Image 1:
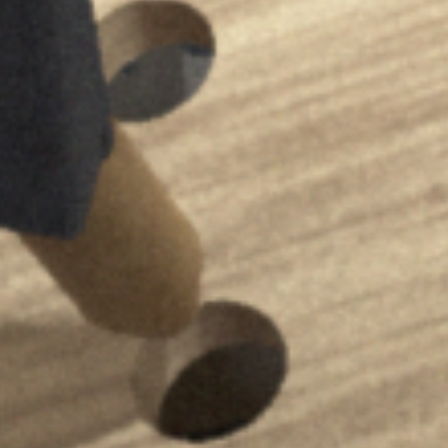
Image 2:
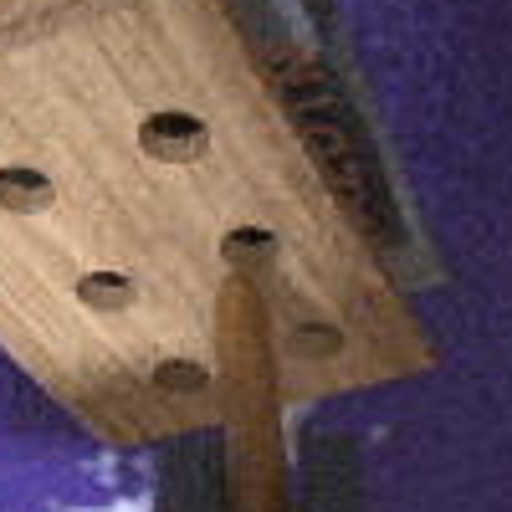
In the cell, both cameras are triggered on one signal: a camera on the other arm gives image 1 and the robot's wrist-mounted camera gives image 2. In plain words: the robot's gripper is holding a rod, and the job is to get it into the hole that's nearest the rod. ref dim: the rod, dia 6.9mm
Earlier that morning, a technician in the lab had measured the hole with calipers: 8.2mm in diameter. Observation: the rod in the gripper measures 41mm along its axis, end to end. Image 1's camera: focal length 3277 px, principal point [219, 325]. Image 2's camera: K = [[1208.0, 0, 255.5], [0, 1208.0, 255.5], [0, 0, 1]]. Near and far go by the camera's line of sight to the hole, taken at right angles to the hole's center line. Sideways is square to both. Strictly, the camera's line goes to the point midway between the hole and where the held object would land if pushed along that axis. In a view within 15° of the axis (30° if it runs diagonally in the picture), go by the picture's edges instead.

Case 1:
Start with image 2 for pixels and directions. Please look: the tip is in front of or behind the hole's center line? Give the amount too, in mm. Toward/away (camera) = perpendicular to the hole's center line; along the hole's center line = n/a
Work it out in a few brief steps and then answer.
Image 2: tip at [237, 280], hole at [250, 248]
Image 1: tip at [163, 304], hole at [208, 370]
Let g be the gap along the axis, d the offset away from image 2's camera, and s the offset to the right in image 2
s ≈ -1.5 mm
In image 2 it looks 3.9 mm out along the axis: 0.75 g + 0.67 d = 3.9
In image 1 it looks -0.3 mm across the axis (right is positive): -0.75 d - 0.67 s = -0.3
Solving: g = 3.6 mm, d = 1.7 mm
Answer: 1.7 mm behind

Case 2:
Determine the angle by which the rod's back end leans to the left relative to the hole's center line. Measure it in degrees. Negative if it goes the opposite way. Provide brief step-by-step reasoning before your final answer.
Tip at [237, 280]
30 mm back along its center line: [257, 499]
If it were straight, that would be at [231, 499]
The difference has a component of 26.1 px to the right
At about 9.56 px/mm, that's 26.1 / 9.56 = 2.7 mm
Its back end leans asin(2.7 / 30) = 5° that way, so its tip points to the left
Answer: -5

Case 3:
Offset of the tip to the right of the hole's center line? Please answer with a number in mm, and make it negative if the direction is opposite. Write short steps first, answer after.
Tip at [237, 280], hole at [250, 248]
Gap along the axis ≈ 3.8 mm
Pushed straight in, it lands at [238, 257]
Its miss has a component of 12.0 px to the left
Scale that way ≈ 8.16 px/mm
Offset = 12.0 / 8.16 = 1.5 mm
Answer: -1.5
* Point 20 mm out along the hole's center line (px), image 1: [80, 154]
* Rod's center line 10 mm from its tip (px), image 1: [94, 214]
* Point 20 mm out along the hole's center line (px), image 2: [248, 383]
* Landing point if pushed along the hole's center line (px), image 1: [185, 342]
